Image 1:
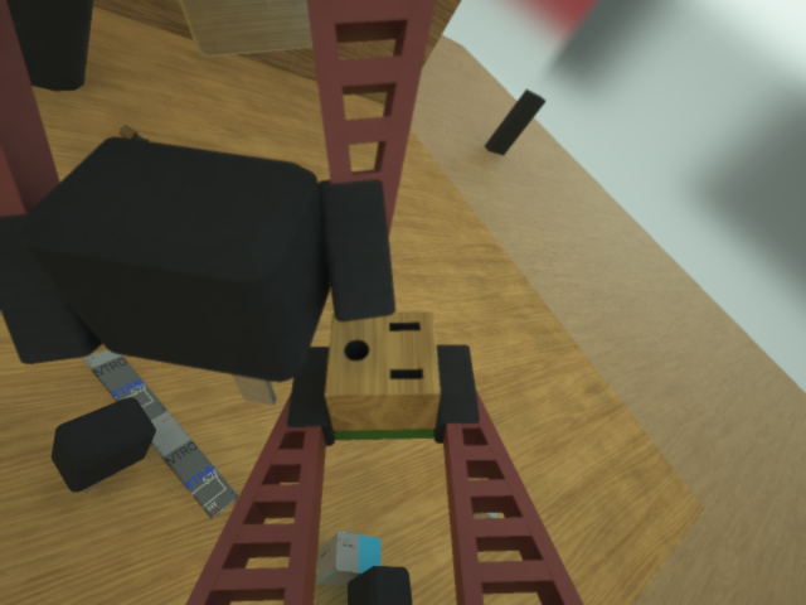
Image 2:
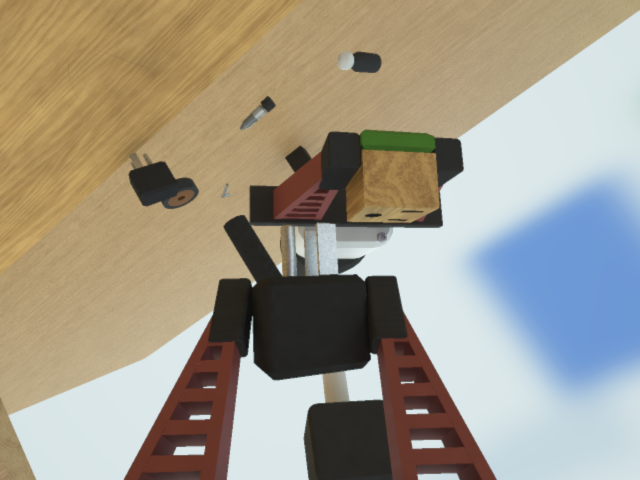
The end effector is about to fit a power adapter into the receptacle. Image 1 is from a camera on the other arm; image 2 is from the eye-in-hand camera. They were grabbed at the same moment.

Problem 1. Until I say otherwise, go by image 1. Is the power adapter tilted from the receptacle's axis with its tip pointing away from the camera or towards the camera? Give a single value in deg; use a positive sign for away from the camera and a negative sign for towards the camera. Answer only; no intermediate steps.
1

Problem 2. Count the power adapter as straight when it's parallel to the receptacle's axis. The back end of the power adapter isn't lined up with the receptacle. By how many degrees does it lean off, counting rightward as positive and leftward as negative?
+2°

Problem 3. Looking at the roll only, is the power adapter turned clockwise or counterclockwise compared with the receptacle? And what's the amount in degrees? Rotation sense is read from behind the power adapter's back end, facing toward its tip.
11° clockwise

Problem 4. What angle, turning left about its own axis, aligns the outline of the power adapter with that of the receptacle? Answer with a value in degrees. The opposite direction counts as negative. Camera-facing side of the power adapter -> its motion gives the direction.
-11
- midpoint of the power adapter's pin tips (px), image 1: (247, 368)
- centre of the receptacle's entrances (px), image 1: (382, 349)
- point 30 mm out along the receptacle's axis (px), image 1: (379, 255)
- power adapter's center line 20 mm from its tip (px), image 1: (223, 310)
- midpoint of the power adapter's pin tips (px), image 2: (304, 226)
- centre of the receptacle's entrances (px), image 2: (390, 215)
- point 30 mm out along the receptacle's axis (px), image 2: (394, 306)
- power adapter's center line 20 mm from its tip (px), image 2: (307, 286)
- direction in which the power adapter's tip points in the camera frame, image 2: [-0.05, -0.99, 0.14]
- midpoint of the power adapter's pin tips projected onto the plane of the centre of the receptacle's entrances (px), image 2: (304, 218)
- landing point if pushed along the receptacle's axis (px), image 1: (251, 375)
